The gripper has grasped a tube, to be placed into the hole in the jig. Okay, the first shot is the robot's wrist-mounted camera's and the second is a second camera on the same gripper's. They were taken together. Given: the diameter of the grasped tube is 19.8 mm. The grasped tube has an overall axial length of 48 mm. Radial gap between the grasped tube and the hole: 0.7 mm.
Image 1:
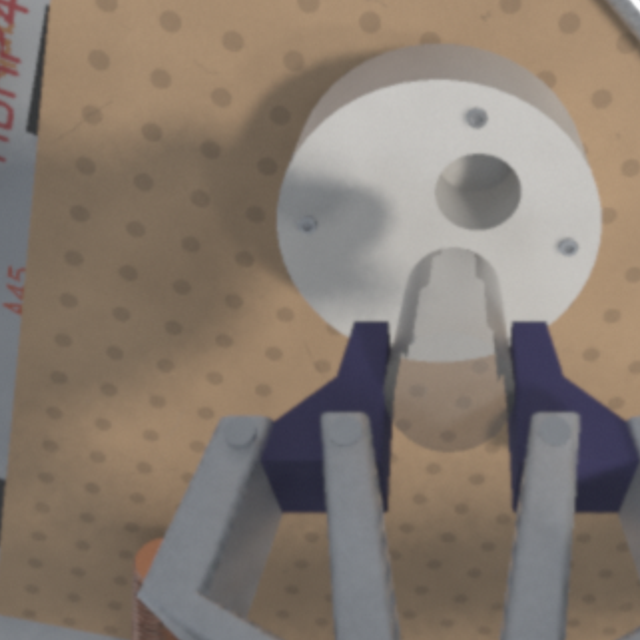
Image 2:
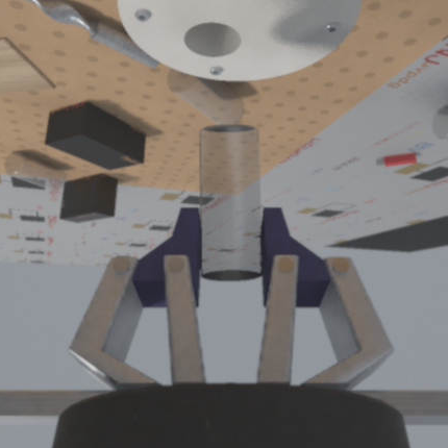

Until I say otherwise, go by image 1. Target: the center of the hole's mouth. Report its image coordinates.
(478, 193)
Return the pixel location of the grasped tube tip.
(453, 292)
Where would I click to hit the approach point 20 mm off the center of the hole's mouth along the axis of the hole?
(480, 234)
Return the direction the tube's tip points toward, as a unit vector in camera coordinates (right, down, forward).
[0.02, -0.26, 0.97]
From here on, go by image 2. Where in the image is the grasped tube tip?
(229, 128)
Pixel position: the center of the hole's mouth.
(212, 40)
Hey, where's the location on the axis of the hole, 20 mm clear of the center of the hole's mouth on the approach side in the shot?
(211, 88)
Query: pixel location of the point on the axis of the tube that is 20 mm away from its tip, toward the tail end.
(230, 188)
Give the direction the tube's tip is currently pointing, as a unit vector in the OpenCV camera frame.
[-0.02, -1.00, 0.07]
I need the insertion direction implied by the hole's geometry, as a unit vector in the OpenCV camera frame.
[0.00, -0.94, 0.33]
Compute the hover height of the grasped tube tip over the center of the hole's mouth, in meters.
0.037
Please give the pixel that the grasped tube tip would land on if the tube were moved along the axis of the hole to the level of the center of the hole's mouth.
(229, 34)
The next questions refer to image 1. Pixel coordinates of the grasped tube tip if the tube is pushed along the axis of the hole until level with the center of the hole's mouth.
(452, 207)
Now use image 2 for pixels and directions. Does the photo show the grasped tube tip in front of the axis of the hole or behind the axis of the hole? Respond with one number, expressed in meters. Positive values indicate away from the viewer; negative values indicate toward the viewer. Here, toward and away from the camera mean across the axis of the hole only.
-0.004
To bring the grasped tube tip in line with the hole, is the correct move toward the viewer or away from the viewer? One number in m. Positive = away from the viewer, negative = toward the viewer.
0.004
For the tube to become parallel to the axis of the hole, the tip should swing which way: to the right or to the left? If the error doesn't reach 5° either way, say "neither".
neither
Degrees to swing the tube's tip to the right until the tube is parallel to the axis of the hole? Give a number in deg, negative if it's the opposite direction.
1
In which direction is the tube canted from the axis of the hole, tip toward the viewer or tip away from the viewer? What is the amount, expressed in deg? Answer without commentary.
16° toward
